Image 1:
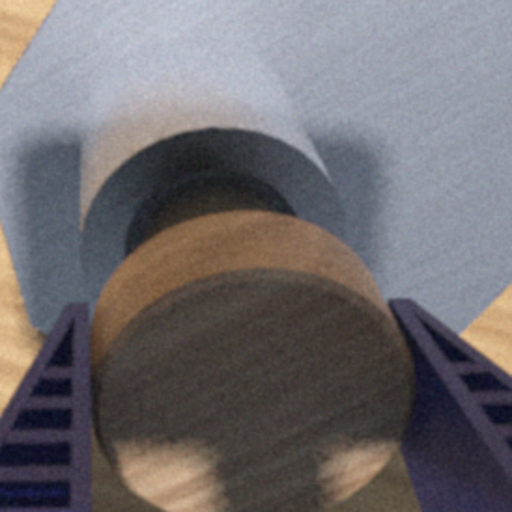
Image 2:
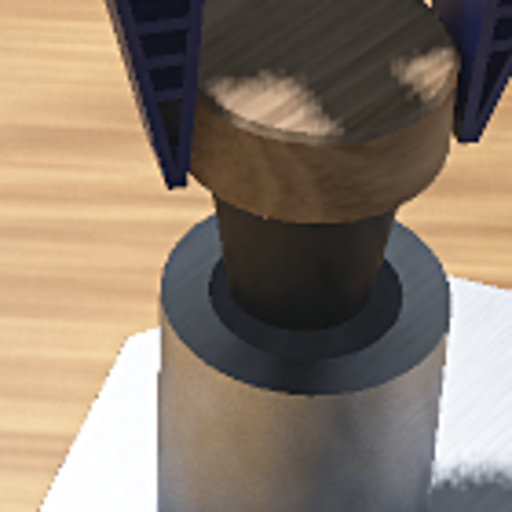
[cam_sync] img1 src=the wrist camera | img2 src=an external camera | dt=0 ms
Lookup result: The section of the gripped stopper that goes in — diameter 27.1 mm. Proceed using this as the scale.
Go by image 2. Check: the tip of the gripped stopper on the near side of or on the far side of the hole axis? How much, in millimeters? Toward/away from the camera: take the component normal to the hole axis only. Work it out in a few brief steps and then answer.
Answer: Image 2: leading end at [299, 280], hole at [305, 291]
Image 1: leading end at [211, 238], hole at [212, 249]
Let g be the gap along the axis, d the offset away from image 2's camera, and s the offset to the right in image 2
s ≈ -0.9 mm
In image 2 it looks 1.5 mm out along the axis: 0.73 g + 0.69 d = 1.5
In image 1 it looks -1.8 mm out along the axis: 0.5 g - 0.72 d + 0.47 s = -1.8
Solving: g = 0.1 mm, d = 2.0 mm
Answer: far side, 2.0 mm

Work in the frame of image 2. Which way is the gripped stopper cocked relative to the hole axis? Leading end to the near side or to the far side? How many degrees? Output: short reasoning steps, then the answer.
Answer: If it were straight, the gripped stopper would be seen about 47° from end-on
It's seen about 47° from end-on
Its back end leans 47 - 47 = 0°
Answer: 0 deg
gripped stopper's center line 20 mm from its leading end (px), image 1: [228, 308]
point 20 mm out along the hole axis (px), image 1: [229, 320]
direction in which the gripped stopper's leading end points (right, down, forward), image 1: [0.02, -0.46, 0.89]
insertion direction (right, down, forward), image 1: [0.02, -0.46, 0.89]
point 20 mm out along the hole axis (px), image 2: [313, 184]
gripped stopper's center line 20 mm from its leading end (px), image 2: [306, 173]
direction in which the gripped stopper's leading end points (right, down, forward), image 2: [0.00, 0.79, 0.62]
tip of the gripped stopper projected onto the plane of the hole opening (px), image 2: [299, 281]
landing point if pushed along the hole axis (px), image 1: [211, 237]

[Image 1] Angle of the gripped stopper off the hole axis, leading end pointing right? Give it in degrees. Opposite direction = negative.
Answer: 0

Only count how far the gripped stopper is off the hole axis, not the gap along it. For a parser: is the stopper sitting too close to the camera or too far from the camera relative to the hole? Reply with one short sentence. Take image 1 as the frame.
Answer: It is too close to the camera.
